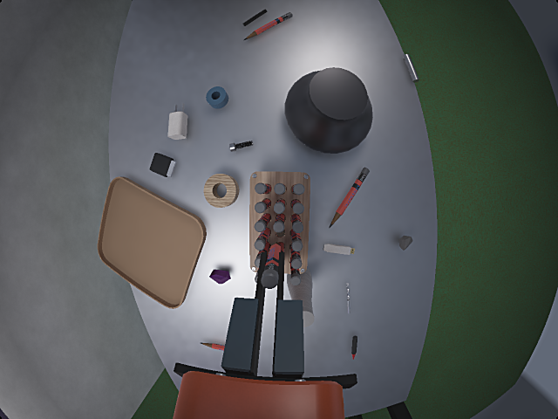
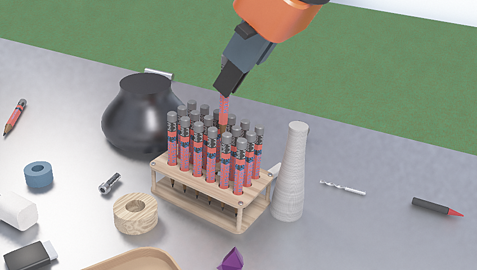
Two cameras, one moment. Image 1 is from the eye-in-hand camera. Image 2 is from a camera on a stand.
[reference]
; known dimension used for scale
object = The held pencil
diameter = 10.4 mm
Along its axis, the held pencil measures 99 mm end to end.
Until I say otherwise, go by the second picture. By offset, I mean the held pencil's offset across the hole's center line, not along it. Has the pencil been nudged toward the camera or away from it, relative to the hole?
Toward it
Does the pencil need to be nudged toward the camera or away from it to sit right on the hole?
Away from it
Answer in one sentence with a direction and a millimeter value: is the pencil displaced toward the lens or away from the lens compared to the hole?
It is displaced 3.3 mm toward the lens.
